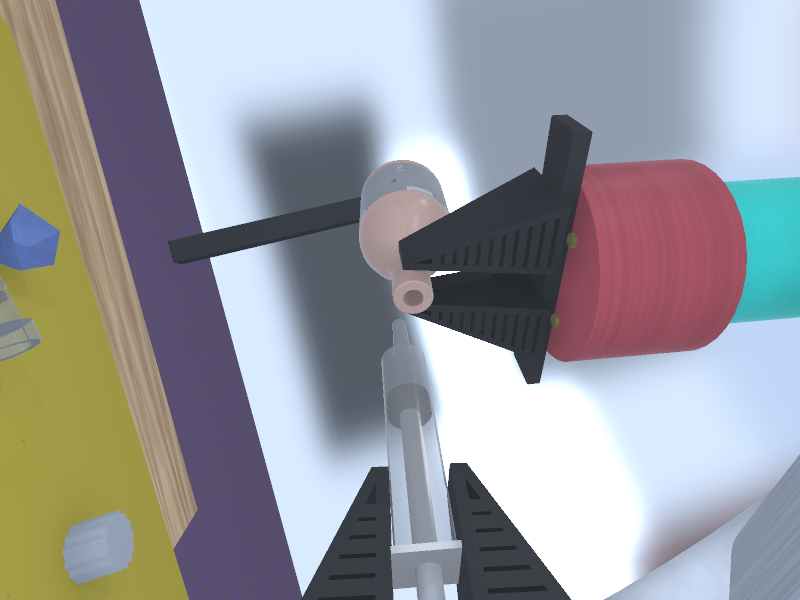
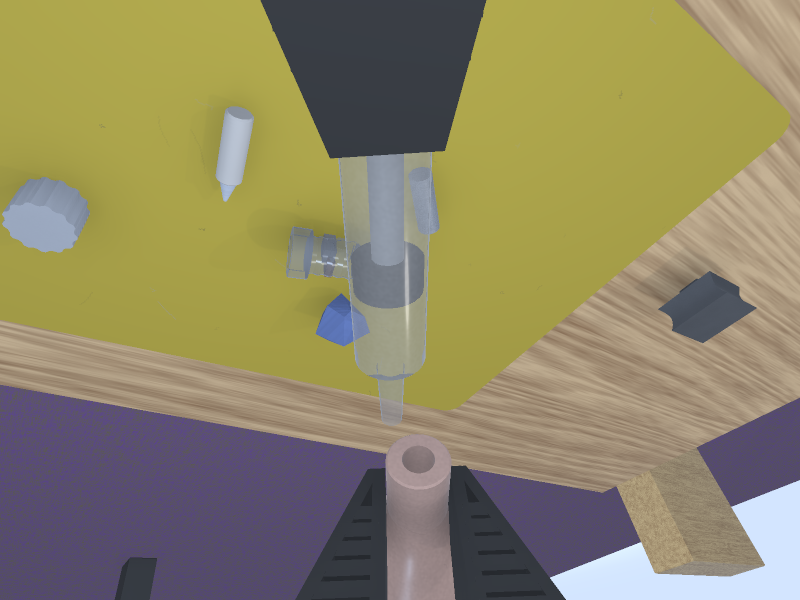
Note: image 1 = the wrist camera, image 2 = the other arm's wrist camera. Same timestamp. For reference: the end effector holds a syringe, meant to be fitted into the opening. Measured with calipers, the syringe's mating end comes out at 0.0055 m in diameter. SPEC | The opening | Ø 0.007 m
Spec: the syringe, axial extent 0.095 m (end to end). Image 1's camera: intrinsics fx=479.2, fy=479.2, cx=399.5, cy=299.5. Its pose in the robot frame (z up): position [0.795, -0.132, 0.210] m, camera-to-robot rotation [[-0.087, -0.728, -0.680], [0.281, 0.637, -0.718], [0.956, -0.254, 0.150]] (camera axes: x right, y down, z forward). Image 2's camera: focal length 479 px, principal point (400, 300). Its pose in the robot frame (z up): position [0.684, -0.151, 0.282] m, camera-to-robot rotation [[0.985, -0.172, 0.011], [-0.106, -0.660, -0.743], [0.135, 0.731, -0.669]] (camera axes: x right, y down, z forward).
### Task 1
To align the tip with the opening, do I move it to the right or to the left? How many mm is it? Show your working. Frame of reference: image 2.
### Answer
Tip at (391, 417), opening at (418, 459)
Gap along the axis ≈ 7.1 mm
Pushed straight in, it lands at (392, 439)
Its miss has a component of 26.1 px to the left
Scale that way ≈ 4.61 px/mm
Offset = 26.1 / 4.61 = 5.7 mm
Final answer: 5.7 mm right
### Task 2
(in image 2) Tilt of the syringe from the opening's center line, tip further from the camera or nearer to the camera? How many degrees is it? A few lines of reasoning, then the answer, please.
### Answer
If it were straight, the syringe would be seen about 42° from end-on
It's seen about 40° from end-on
Its rear end leans 42 - 40 = 2° nearer to the camera, so its tip points further from the camera
Final answer: 2° further
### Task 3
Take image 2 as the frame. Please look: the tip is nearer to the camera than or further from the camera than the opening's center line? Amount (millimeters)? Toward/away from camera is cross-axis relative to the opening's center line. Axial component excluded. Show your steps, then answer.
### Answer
Image 2: tip at (391, 417), opening at (418, 459)
Image 1: tip at (399, 324), opening at (413, 298)
Let g be the gap along the axis, d the offset away from image 2's camera, and s the offset to the right in image 2
s ≈ -5.7 mm
In image 2 it looks 8.2 mm out along the axis: 0.61 g + 0.79 d + 0.03 s = 8.2
In image 1 it looks -5.8 mm across the axis (right is positive): -0.99 d + 0.13 s = -5.8
Solving: g = 7.1 mm, d = 5.1 mm
Final answer: 5.1 mm further
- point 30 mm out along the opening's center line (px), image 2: (420, 350)
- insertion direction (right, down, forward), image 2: [0.01, 0.83, 0.56]
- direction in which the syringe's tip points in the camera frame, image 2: [0.01, 0.81, 0.59]
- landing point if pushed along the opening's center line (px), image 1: (398, 311)
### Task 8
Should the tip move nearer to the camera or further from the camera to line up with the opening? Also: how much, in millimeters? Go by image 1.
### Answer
5.1 mm nearer
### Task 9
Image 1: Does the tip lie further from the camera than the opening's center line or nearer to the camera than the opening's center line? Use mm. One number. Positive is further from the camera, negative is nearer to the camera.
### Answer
5.1
